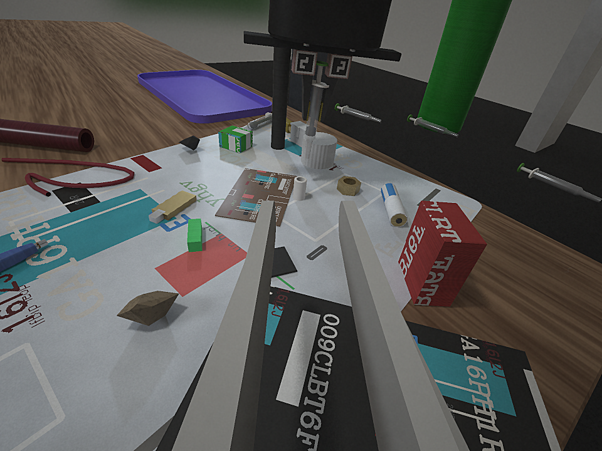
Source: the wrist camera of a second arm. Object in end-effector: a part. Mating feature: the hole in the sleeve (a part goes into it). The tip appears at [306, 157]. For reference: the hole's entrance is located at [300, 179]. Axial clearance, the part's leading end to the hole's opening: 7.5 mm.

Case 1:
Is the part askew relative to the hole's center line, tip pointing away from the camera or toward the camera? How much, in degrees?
0 degrees
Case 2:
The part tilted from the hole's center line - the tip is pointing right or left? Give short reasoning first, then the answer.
Tip at [306, 157]
50 mm back along its center line: [315, 103]
If it were straight, that would be at [312, 103]
The difference has a component of 2.3 px right
At about 1.18 px/mm, that's 2.3 / 1.18 = 1.9 mm
Its rear end leans asin(1.9 / 50) = 2° that way, so its tip points left
Answer: Left
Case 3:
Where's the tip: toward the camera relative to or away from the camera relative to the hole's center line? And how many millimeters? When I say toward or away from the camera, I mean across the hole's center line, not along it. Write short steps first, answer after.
Tip at [306, 157], hole at [300, 179]
Gap along the axis ≈ 7.5 mm
Pushed straight in, it lands at [306, 164]
Its miss has a component of 14.7 px away from the camera
Scale that way ≈ 0.51 px/mm
Offset = 14.7 / 0.51 = 28.8 mm
Answer: Away, 28.8 mm
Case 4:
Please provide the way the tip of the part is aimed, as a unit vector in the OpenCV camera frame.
[-0.12, 0.80, 0.59]
